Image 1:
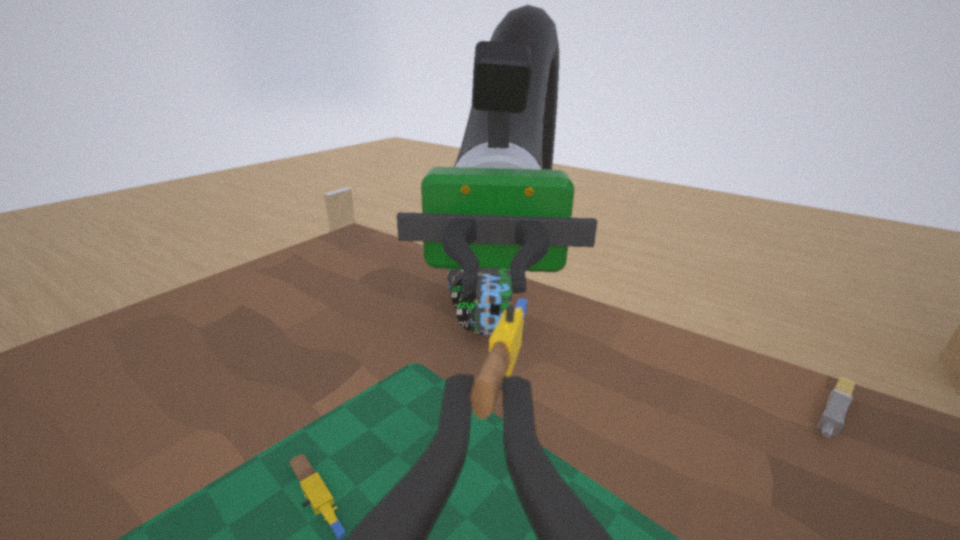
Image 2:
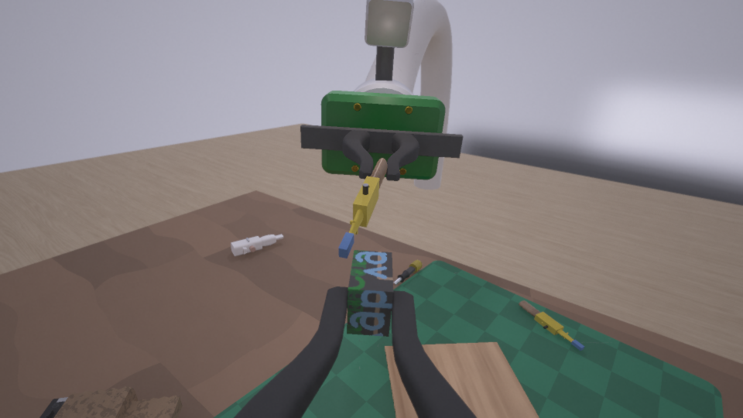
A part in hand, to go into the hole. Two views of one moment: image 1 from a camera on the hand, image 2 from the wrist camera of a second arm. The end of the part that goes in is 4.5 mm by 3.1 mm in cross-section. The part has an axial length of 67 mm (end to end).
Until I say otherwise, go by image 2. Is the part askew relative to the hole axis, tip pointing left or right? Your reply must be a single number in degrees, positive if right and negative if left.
-10

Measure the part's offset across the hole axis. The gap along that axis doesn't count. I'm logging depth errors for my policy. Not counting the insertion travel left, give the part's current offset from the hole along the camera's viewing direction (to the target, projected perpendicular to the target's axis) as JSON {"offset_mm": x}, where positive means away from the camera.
{"offset_mm": -2.9}

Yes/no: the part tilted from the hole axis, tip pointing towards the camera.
no

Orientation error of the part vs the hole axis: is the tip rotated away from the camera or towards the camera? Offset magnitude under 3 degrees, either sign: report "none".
away
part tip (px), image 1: (522, 304)
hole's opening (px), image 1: (495, 309)
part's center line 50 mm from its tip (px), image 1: (496, 365)
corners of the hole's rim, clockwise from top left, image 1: (490, 303), (500, 304), (499, 315), (489, 315)
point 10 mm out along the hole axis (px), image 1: (494, 324)
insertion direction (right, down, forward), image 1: [0.04, -0.42, 0.90]
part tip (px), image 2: (342, 253)
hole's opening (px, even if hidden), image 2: (370, 266)
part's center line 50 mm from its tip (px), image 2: (374, 182)
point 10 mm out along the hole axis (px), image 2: (371, 251)
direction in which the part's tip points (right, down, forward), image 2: [-0.24, 0.56, -0.79]
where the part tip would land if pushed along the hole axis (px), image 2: (342, 255)
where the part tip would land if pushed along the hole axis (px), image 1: (522, 302)
